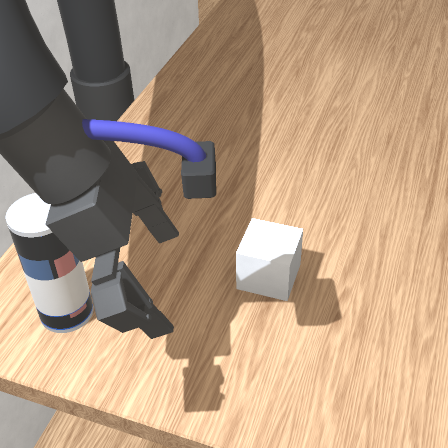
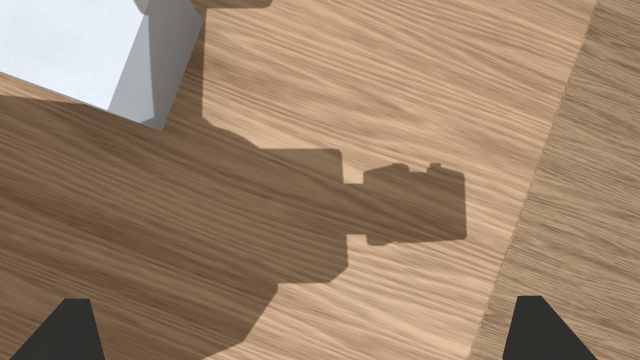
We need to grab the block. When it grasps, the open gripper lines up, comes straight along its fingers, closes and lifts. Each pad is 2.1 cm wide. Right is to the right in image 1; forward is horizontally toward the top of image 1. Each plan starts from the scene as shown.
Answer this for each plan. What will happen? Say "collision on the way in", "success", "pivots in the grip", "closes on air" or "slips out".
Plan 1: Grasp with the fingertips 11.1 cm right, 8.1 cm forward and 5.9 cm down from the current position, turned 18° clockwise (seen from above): success
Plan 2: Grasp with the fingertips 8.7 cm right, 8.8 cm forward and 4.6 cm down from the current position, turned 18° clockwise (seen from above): success
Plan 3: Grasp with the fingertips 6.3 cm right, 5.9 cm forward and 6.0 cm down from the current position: slips out
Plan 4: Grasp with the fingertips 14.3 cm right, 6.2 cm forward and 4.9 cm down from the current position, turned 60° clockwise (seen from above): slips out
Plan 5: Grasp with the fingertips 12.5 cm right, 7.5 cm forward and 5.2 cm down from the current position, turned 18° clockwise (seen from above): success
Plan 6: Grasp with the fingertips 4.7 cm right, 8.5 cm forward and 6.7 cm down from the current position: closes on air
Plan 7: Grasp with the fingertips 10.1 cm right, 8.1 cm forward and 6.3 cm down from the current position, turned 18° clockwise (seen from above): success
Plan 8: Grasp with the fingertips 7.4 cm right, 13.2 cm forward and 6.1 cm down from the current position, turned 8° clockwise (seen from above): collision on the way in
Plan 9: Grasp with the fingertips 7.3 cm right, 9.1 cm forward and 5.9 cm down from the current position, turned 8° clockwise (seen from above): success
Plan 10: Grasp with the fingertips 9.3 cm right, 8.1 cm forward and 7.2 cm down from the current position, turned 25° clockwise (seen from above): success
